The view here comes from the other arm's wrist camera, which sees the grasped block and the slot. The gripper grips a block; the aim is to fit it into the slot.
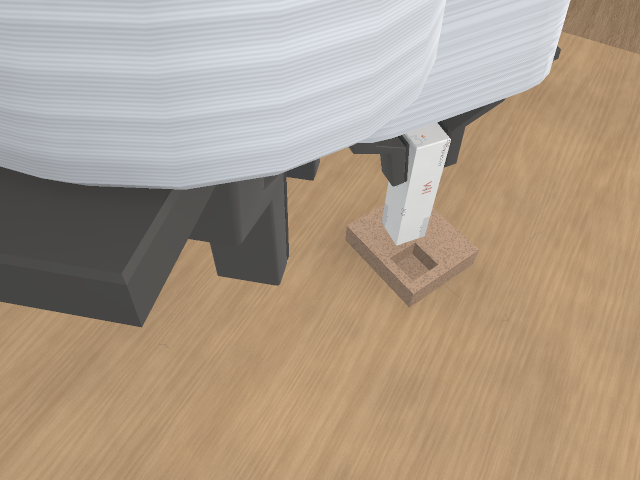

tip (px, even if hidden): (402, 229)
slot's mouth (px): (414, 261)
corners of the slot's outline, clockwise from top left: (390, 258), (415, 242), (438, 264), (412, 281)
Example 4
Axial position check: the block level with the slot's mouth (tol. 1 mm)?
no
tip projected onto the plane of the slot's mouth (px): (399, 243)
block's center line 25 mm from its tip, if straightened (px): (409, 201)
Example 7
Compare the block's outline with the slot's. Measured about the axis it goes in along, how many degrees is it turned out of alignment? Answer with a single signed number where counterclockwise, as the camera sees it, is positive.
-14 degrees
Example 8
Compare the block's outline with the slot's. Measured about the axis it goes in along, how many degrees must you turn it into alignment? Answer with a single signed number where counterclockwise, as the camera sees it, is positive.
+14 degrees
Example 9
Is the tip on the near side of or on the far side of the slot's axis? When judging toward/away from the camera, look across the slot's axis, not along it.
far side
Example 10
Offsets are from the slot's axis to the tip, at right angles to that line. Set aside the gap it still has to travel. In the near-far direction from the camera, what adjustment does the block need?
Move it nearer the camera.
